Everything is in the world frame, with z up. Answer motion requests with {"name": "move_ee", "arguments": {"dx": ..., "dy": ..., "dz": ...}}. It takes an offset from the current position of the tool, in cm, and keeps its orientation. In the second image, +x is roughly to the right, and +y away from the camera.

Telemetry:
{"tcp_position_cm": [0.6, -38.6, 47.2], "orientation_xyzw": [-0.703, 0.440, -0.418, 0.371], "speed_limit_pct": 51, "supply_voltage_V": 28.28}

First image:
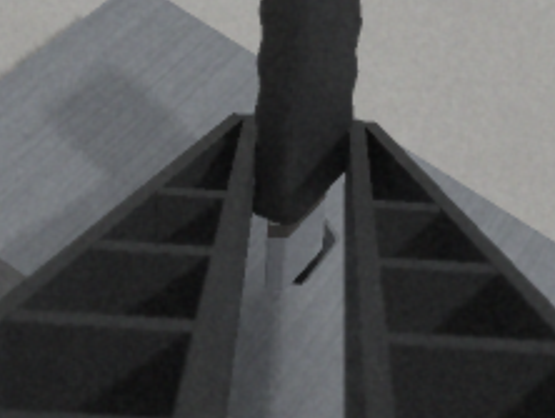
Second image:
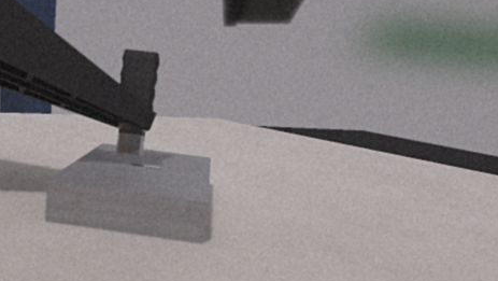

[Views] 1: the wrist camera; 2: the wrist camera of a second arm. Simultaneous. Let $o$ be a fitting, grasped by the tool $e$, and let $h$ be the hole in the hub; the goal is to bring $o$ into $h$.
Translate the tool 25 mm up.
{"name": "move_ee", "arguments": {"dx": 0.0, "dy": 0.0, "dz": 2.5}}
